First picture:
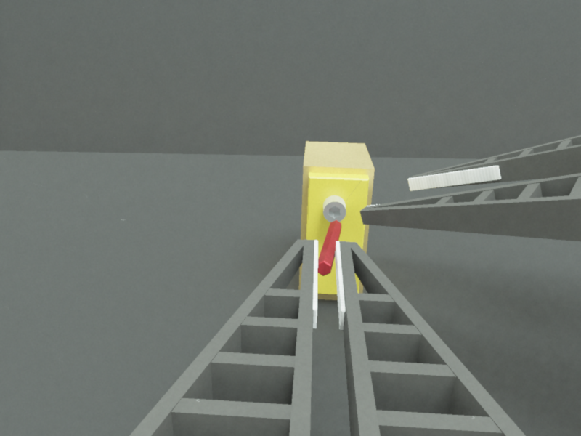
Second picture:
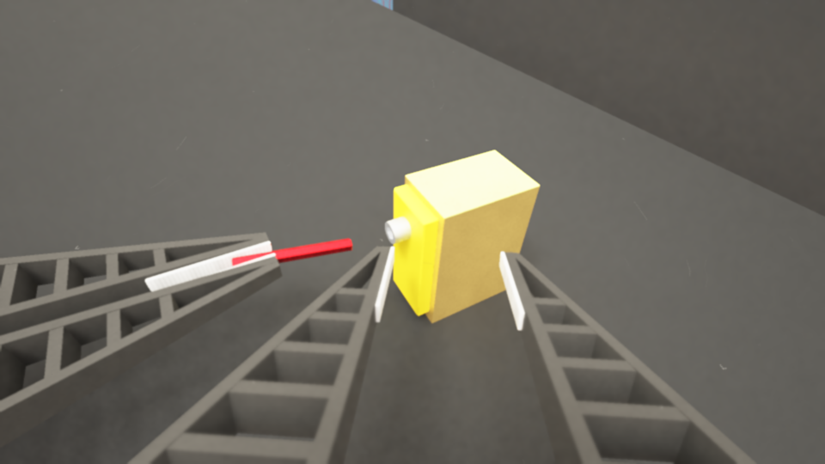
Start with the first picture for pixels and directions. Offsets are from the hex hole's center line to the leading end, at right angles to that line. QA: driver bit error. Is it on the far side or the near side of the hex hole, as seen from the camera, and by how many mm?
Near side, 1 mm

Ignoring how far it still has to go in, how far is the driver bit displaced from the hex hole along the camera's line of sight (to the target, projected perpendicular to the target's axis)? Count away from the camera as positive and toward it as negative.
-1 mm

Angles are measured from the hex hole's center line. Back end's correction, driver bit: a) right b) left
a

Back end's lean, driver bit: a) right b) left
b

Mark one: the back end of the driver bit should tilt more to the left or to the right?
right

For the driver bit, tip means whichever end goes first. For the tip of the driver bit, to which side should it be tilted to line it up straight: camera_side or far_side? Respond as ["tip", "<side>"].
["tip", "camera_side"]

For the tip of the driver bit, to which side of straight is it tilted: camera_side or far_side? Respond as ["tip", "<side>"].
["tip", "far_side"]
